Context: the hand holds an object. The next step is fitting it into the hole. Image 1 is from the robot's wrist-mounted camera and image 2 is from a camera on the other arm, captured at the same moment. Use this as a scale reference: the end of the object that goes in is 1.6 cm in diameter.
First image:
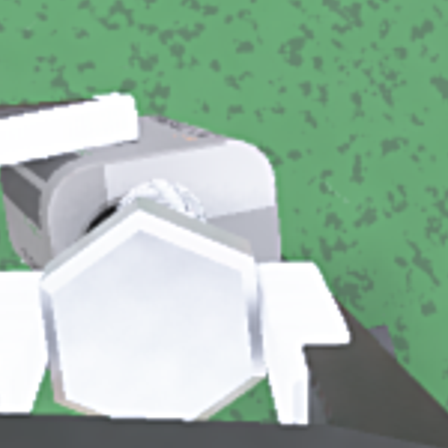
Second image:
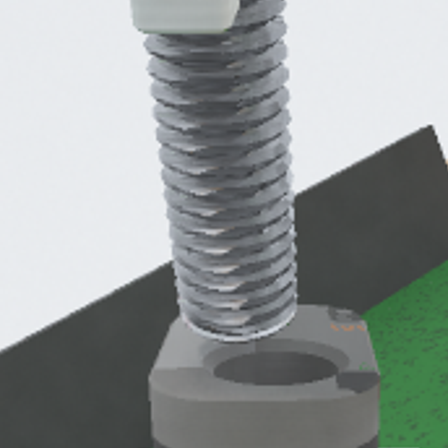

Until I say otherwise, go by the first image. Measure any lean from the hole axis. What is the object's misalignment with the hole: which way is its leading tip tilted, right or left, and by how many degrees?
Right, 19 degrees

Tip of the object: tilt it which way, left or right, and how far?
19° to the left

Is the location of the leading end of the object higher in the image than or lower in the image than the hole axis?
higher

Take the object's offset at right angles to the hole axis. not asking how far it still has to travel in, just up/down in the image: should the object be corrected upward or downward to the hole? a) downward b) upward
a
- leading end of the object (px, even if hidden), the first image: (159, 224)
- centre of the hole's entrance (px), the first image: (130, 250)
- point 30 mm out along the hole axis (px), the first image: (188, 293)
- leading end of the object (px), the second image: (239, 312)
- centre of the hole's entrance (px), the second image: (276, 360)
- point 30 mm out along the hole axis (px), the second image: (272, 124)
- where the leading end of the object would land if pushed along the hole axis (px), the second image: (240, 350)
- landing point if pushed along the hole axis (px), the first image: (150, 218)

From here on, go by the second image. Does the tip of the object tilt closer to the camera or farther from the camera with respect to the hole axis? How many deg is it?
farther, 19°

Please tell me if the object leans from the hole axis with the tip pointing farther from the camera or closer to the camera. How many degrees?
farther, 19°
